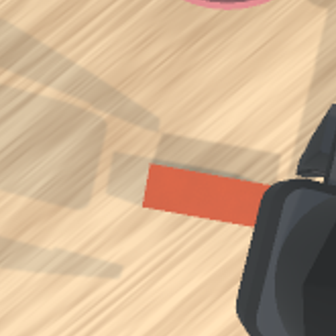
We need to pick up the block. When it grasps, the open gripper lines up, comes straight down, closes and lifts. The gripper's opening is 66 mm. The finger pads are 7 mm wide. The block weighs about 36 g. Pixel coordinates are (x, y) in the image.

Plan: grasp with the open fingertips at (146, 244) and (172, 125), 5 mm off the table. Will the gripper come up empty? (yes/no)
no
